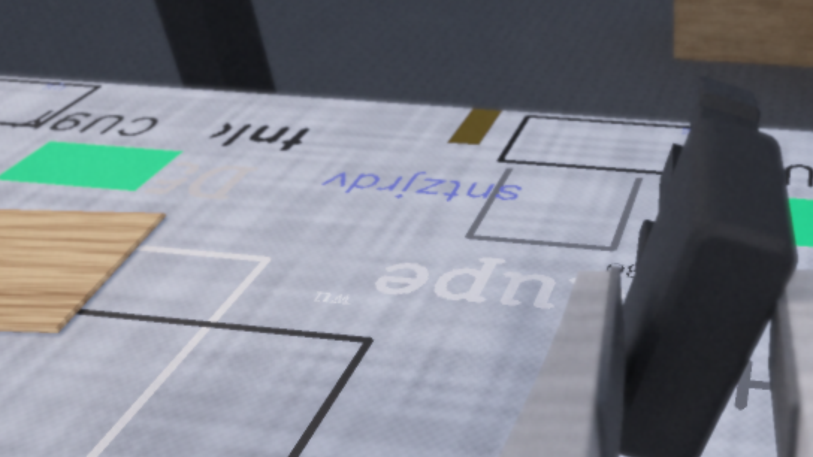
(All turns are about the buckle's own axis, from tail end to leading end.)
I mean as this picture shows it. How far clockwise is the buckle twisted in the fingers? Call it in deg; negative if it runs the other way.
19
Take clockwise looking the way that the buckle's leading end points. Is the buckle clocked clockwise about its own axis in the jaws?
yes
